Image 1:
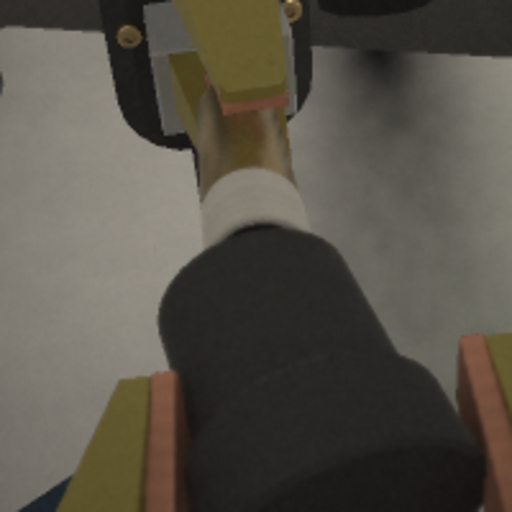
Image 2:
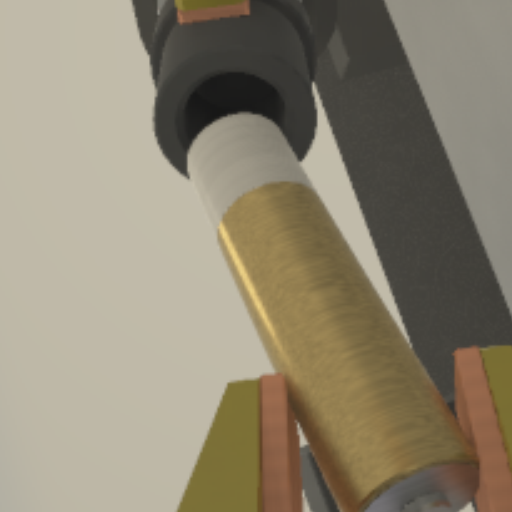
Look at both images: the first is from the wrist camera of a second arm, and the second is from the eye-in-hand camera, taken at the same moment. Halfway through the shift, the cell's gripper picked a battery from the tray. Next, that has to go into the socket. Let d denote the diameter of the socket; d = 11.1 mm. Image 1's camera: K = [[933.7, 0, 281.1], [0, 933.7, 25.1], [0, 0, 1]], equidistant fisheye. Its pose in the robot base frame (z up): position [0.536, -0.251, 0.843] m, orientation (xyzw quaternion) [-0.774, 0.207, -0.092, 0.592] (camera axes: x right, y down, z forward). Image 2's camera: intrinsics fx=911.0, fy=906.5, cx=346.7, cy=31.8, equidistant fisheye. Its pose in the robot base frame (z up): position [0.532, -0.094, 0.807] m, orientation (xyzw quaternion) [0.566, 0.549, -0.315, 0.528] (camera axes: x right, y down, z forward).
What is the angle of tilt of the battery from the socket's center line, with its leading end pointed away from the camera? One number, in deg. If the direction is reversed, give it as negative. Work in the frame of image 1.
-16
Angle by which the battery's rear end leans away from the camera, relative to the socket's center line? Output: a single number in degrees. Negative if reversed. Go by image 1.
16
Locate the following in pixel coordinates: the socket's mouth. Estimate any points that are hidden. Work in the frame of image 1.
(254, 304)
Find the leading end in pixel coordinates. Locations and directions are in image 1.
(261, 270)
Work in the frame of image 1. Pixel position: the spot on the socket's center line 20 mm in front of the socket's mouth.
(200, 177)
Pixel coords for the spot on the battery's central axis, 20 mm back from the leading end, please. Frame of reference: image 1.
(247, 183)
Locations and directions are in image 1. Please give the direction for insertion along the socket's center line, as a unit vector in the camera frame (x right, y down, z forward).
[0.30, 0.43, -0.85]
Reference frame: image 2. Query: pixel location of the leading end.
(235, 154)
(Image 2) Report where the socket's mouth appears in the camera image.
(235, 123)
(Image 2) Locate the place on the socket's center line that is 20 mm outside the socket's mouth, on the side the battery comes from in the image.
(239, 224)
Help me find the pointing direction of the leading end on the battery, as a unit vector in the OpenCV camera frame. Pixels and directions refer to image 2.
[-0.38, -0.46, 0.80]
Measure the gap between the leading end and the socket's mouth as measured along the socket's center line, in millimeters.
3.6
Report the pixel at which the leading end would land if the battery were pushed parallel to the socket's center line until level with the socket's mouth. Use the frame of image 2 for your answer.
(234, 138)
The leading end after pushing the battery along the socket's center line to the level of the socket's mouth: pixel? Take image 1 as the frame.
(273, 296)
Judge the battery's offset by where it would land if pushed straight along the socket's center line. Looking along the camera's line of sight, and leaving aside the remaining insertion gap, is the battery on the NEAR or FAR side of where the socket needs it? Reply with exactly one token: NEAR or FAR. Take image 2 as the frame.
FAR
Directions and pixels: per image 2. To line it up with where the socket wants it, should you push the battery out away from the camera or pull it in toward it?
Pull in
